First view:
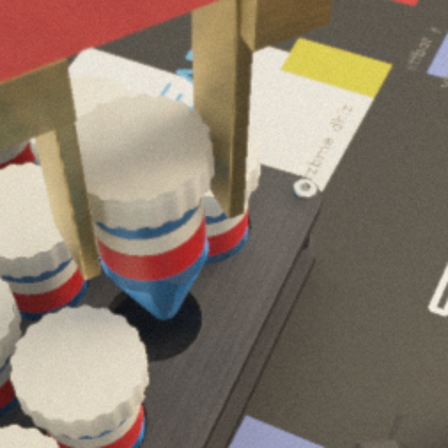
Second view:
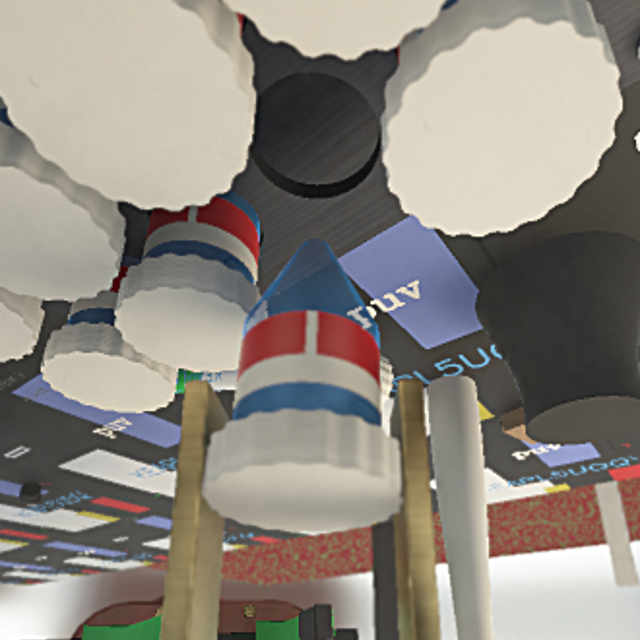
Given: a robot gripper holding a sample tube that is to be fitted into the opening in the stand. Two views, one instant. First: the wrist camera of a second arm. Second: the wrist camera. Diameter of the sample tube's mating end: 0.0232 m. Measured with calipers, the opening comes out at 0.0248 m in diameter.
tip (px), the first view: [164, 309]
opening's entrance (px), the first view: [153, 319]
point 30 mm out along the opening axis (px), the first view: [142, 246]
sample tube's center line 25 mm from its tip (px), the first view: [151, 237]
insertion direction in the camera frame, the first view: [0.06, 0.50, 0.86]
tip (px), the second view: [315, 250]
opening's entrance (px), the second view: [314, 143]
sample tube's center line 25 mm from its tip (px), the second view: [310, 357]
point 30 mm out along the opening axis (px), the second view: [310, 270]
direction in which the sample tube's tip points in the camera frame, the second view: [0.00, -0.90, 0.45]
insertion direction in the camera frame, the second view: [-0.01, -0.92, 0.39]
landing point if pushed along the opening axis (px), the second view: [316, 186]
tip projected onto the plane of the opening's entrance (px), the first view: [169, 347]

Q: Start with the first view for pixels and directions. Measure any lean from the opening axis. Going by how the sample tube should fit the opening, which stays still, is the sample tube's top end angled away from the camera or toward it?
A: The top end is angled 3 degrees away from the camera.

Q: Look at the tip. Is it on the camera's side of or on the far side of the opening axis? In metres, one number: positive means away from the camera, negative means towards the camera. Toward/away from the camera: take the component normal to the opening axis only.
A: -0.009

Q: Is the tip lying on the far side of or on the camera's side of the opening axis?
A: camera's side

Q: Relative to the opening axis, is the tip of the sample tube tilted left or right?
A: right

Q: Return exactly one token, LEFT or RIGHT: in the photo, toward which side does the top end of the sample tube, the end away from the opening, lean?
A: LEFT

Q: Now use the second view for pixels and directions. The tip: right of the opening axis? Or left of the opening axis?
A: right

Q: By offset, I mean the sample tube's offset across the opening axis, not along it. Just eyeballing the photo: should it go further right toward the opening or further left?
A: It should go further left.
